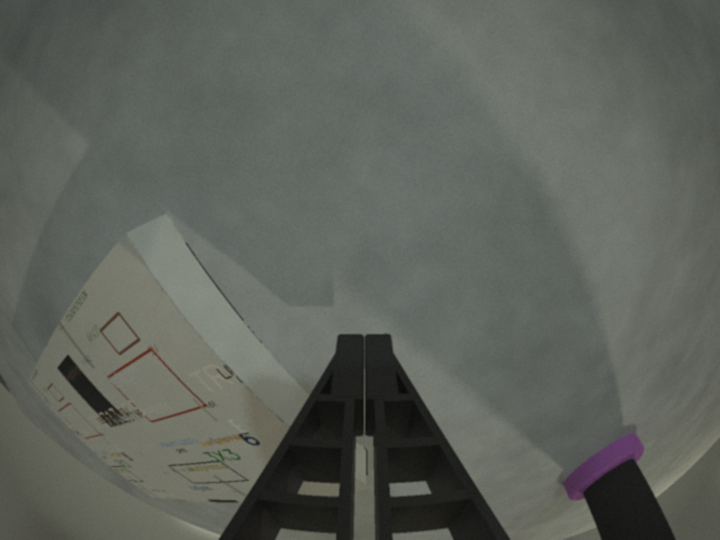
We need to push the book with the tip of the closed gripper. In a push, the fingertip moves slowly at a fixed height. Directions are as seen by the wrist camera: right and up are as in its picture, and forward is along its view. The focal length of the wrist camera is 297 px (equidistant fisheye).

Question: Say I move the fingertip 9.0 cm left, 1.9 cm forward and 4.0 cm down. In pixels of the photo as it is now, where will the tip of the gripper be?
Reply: (176, 409)

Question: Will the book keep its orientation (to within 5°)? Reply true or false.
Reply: true

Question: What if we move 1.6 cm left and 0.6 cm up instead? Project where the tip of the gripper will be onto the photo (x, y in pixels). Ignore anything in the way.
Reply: (316, 336)

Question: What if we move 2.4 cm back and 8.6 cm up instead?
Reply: (365, 66)

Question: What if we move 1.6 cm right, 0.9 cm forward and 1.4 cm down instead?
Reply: (406, 383)
